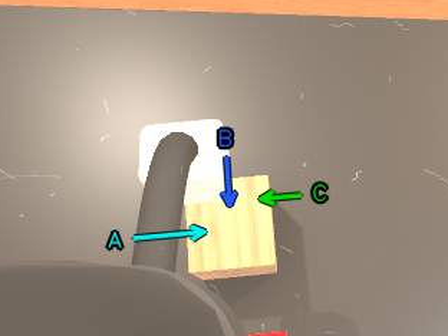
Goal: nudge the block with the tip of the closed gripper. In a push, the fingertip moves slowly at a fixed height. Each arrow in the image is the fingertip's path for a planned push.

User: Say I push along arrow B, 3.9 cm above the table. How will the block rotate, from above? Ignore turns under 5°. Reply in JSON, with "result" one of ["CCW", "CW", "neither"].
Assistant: {"result": "neither"}
